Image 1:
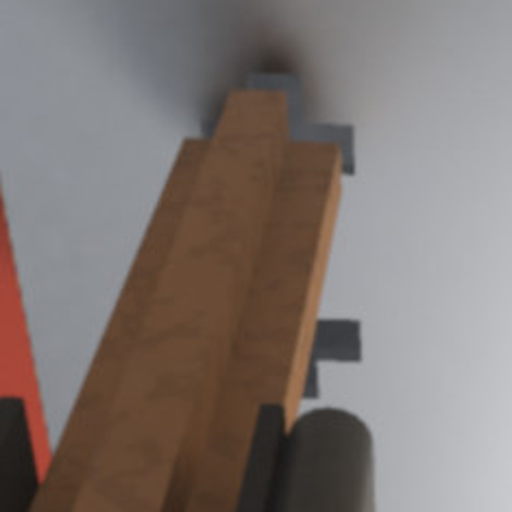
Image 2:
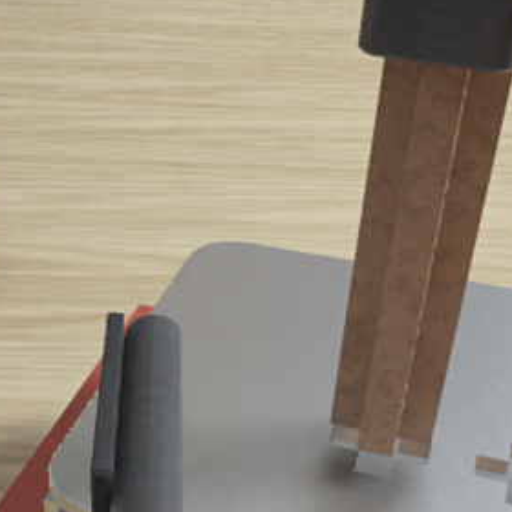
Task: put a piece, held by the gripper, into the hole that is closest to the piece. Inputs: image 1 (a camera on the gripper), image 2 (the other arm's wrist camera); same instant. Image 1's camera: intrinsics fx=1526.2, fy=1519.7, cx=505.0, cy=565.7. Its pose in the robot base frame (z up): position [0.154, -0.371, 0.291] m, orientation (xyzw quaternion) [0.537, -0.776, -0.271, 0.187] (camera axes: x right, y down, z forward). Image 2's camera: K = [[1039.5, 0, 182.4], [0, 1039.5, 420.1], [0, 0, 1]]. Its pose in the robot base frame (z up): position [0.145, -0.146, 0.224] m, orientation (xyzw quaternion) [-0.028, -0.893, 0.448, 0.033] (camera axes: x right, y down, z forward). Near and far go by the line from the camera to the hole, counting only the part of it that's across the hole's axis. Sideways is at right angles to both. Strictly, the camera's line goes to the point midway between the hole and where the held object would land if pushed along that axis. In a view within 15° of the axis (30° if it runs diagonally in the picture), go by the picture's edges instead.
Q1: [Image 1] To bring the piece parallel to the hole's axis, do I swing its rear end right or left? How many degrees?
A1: 0°
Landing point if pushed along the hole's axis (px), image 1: [269, 146]
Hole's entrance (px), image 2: [380, 444]
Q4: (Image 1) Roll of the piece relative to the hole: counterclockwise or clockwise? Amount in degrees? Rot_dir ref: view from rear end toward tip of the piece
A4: 0°
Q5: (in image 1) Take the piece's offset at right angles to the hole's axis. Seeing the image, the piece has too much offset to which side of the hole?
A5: The left
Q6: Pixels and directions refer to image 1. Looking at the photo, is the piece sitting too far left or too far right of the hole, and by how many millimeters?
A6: Too far left, 1.2 mm
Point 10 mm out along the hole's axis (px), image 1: [269, 179]
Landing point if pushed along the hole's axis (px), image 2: [378, 447]
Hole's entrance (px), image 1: [278, 148]
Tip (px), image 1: [263, 165]
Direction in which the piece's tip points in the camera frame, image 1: [0.00, -0.62, 0.78]
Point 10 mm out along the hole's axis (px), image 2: [387, 405]
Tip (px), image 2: [382, 424]
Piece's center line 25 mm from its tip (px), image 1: [238, 251]
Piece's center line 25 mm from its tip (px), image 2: [402, 318]
